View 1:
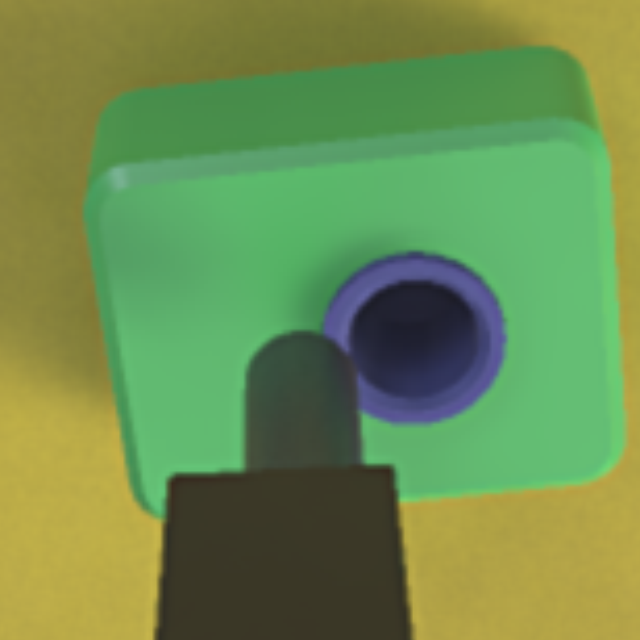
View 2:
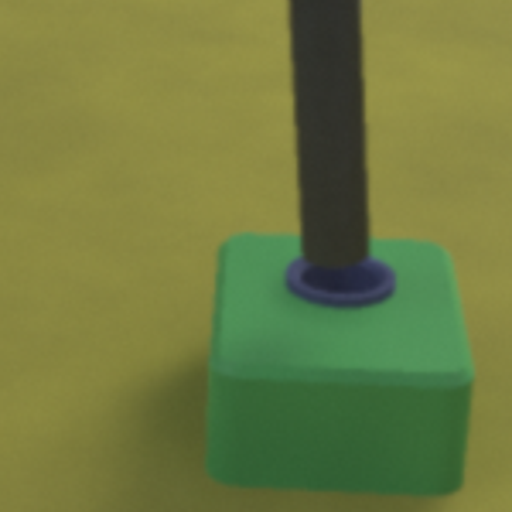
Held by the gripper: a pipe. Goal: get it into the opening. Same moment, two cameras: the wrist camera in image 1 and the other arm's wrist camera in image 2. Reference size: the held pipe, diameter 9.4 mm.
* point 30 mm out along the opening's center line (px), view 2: [353, 74]
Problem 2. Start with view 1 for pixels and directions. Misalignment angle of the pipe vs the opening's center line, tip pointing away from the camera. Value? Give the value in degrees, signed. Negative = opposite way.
6
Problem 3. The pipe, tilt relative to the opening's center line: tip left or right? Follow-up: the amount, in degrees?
left, 1°
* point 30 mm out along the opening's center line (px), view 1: [430, 525]
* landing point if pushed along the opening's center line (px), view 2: [332, 303]
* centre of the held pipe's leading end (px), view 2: [336, 253]
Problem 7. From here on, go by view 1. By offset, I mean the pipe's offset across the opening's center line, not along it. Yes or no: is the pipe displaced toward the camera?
Yes
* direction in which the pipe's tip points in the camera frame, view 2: [0.08, 0.92, 0.37]
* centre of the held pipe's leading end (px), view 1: [301, 384]
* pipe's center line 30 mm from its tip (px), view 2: [326, 41]
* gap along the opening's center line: 8 mm
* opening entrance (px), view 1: [414, 344]
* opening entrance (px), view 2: [340, 274]
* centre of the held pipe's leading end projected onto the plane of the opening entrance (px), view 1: [300, 341]
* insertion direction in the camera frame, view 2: [-0.02, 0.92, 0.40]
